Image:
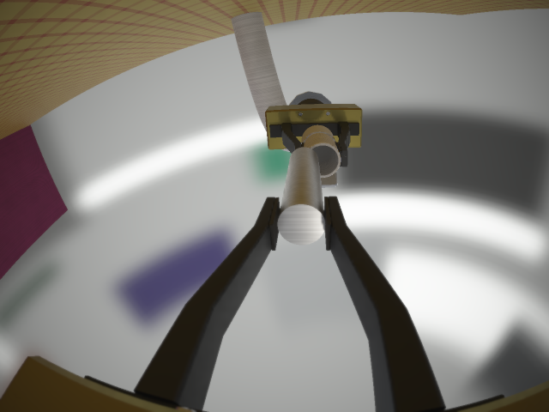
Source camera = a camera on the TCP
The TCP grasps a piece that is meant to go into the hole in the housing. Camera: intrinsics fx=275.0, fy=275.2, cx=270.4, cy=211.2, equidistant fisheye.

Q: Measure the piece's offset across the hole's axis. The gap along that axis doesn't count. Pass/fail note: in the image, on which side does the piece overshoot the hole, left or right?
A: Left
